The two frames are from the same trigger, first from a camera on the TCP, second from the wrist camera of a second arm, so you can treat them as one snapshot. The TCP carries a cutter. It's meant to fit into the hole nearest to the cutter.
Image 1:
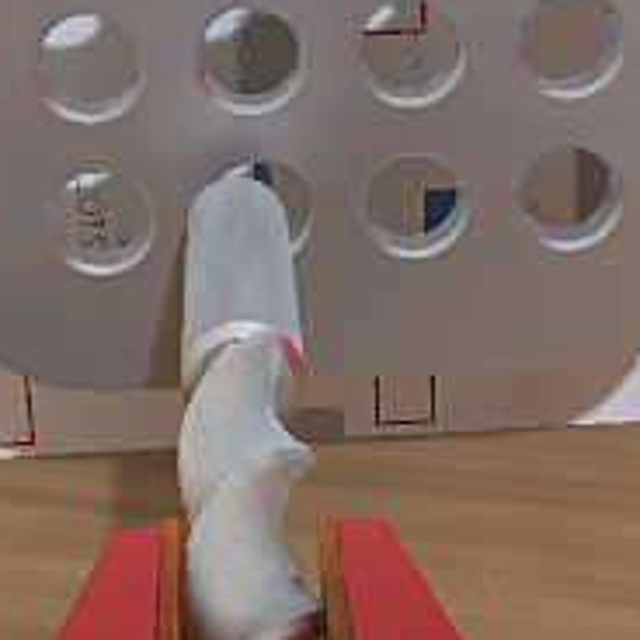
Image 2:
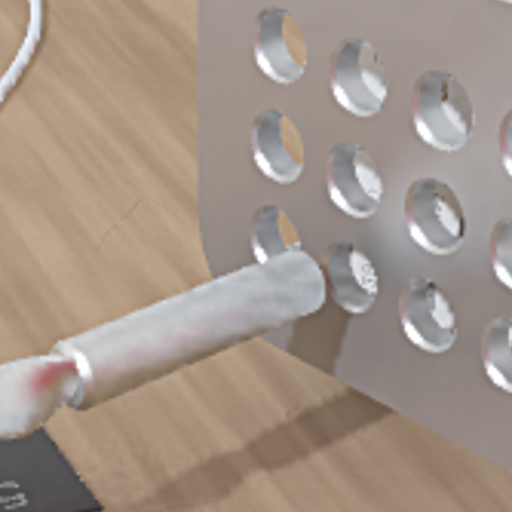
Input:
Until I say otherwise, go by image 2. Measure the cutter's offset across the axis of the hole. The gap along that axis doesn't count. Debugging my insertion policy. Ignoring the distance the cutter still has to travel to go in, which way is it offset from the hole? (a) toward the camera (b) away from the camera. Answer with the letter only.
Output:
b
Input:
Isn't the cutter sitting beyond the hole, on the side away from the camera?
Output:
Yes
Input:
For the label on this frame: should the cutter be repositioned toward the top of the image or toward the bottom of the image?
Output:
Bottom
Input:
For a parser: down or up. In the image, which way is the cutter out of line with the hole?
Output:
up
